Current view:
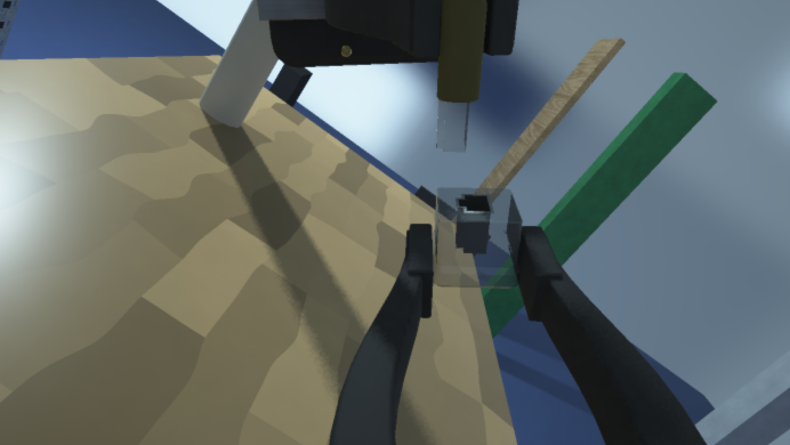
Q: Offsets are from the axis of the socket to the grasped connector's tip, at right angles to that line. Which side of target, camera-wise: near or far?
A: Far.
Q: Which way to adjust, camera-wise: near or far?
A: Near.
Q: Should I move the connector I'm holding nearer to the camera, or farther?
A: I should move it nearer.
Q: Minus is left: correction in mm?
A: 8.6 mm
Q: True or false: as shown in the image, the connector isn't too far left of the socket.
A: False
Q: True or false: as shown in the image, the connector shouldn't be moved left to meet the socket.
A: True
